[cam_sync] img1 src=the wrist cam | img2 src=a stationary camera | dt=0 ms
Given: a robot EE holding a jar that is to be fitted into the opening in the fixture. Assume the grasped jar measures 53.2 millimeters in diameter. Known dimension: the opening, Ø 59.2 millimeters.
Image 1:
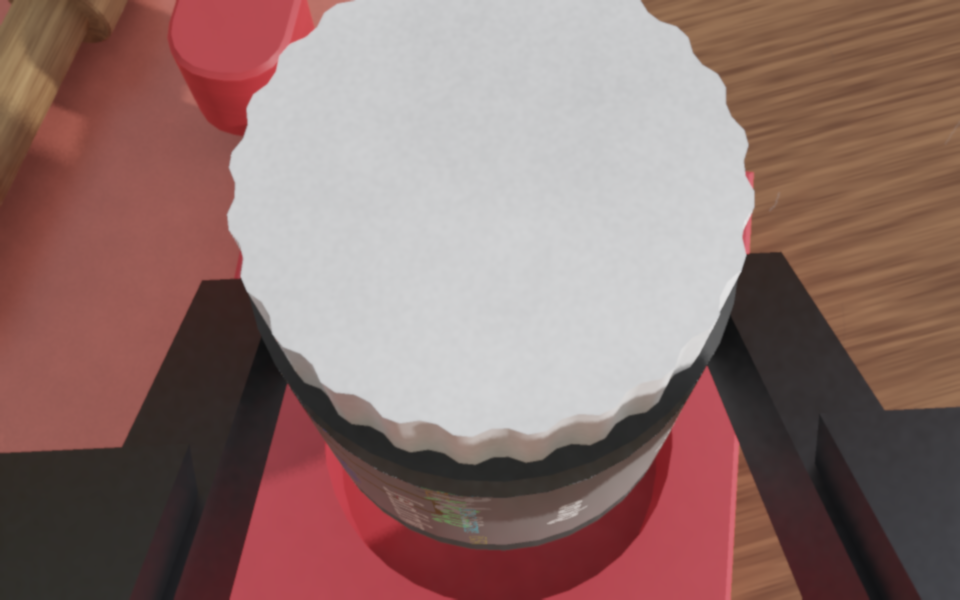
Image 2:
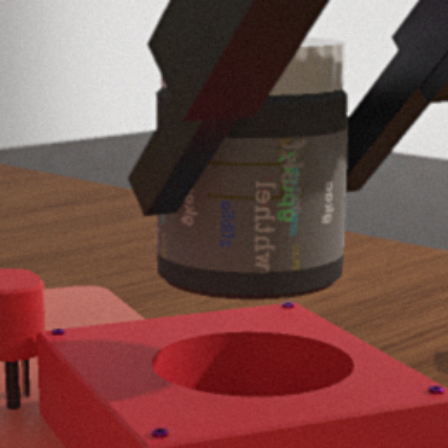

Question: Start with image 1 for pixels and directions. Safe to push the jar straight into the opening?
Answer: Yes. It's lined up and straight, so push it straight in.
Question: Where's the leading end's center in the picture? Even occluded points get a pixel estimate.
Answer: [495, 373]
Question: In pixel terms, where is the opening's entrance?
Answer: [497, 425]
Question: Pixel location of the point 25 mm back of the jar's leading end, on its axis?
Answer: [493, 319]
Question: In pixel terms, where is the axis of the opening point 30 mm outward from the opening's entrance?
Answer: [496, 377]
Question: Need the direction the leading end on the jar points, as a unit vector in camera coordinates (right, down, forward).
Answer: [0.03, 0.34, 0.94]
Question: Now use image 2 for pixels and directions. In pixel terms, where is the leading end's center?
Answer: [249, 276]
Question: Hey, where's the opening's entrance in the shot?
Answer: [252, 361]
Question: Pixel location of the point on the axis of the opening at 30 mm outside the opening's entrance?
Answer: [254, 261]
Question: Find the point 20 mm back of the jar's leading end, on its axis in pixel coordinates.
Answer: [250, 208]
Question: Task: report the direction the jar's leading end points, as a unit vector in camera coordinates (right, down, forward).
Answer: [-0.01, 0.96, 0.27]
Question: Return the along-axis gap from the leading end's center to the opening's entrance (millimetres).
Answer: 25.2
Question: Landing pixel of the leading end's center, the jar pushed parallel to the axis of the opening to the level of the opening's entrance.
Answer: [248, 359]
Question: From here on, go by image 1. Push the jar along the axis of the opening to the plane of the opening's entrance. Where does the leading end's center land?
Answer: [496, 414]
